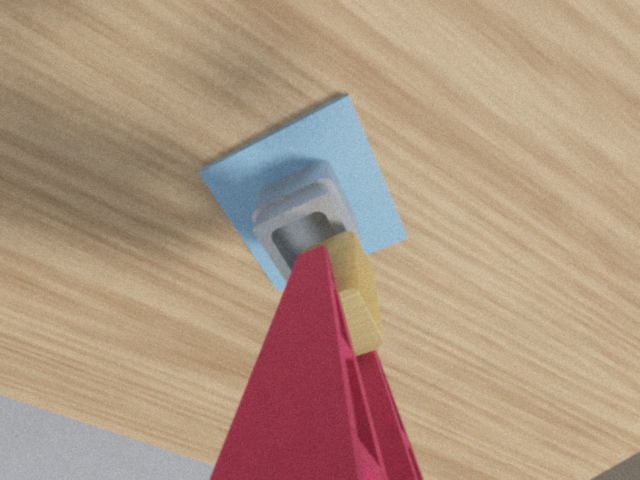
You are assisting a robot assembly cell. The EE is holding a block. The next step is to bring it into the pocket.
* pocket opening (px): (308, 244)
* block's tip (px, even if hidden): (338, 263)
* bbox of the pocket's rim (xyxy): [267, 208, 347, 278]
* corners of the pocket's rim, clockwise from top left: (267, 233), (322, 208), (347, 256), (295, 278)
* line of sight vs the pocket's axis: 30 degrees
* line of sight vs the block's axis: 27 degrees

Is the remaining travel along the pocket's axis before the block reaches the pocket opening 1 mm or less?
no
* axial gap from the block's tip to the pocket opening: 7.4 mm
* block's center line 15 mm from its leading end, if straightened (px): (340, 285)
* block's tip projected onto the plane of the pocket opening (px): (337, 254)

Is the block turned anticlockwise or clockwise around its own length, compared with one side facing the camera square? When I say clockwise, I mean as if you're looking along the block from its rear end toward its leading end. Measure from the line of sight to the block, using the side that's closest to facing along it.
anticlockwise

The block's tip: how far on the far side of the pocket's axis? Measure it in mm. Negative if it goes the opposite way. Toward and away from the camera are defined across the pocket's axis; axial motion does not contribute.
5.4

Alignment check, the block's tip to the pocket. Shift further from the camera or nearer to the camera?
nearer

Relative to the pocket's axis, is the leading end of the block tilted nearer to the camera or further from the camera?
further

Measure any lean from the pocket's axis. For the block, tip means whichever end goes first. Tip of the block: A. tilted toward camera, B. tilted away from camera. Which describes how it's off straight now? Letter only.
B

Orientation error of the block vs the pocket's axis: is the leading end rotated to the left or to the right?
right
